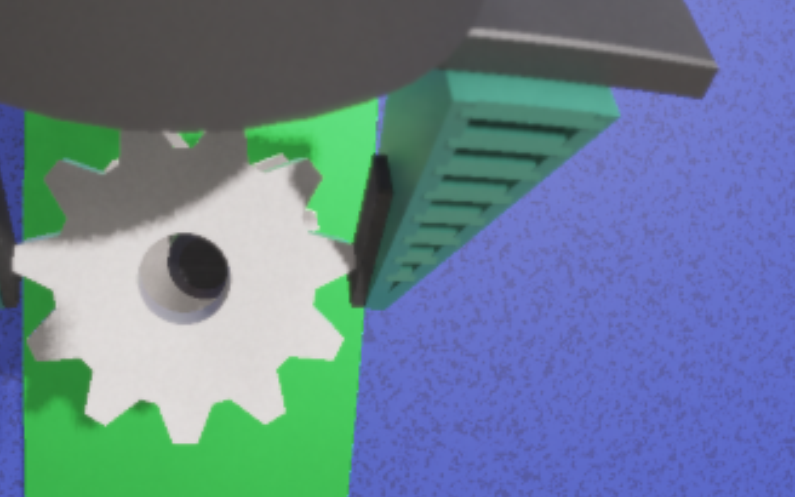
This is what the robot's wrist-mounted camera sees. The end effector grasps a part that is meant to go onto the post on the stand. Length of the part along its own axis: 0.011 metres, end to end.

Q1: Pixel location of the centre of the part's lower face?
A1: (184, 269)
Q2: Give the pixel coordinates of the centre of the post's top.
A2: (205, 263)
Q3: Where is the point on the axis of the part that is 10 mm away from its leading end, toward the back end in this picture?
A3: (184, 277)
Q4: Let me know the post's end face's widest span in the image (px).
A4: 53
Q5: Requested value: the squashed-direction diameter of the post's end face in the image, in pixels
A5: 52
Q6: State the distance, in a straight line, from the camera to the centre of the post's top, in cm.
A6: 16.5 cm
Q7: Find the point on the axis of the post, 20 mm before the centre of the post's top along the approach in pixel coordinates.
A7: (208, 278)
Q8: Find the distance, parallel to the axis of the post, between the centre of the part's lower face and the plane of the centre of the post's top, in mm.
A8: Can't tell exactly from nearly end-on: about 3 to 21 mm. A look from the side would help.
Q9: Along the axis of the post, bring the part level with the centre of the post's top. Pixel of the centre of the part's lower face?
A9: (184, 262)
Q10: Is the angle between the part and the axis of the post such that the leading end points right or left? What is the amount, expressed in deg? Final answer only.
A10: 0.0°
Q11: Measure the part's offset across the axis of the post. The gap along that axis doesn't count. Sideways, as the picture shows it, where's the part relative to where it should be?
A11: Too far left
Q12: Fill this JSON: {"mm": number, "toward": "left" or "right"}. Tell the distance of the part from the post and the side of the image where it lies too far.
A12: {"mm": 4, "toward": "left"}
